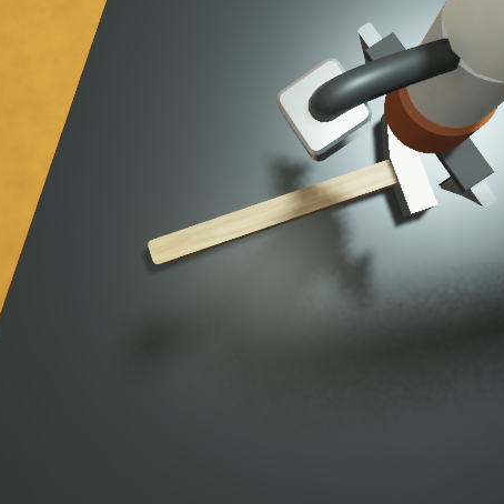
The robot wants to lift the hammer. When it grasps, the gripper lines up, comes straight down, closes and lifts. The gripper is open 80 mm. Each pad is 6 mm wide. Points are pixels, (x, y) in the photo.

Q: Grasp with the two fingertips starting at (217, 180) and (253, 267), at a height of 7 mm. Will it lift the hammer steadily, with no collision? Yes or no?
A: No
